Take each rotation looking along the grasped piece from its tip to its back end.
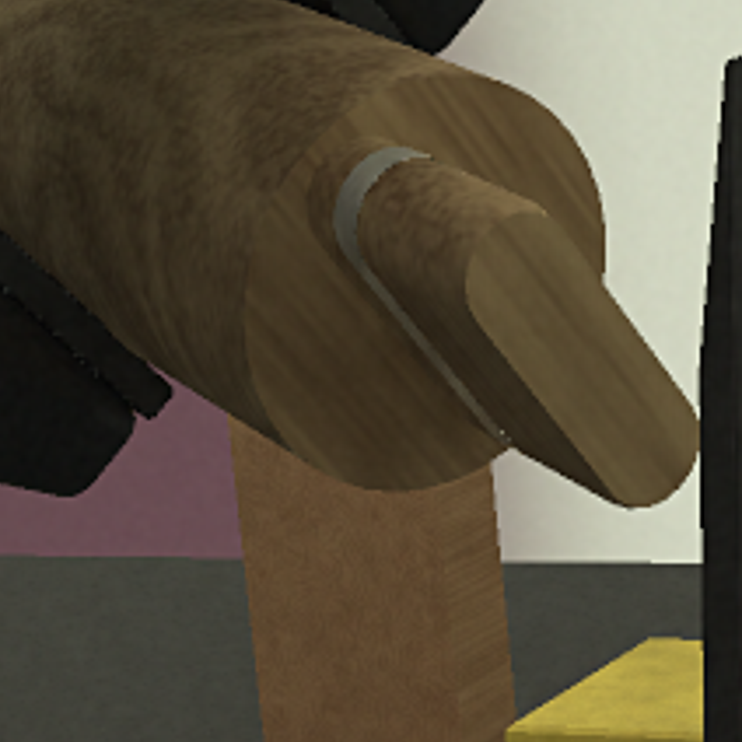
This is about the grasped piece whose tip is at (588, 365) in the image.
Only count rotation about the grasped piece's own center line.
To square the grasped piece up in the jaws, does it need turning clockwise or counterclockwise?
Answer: Counterclockwise
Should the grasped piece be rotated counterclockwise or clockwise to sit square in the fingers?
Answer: Counterclockwise
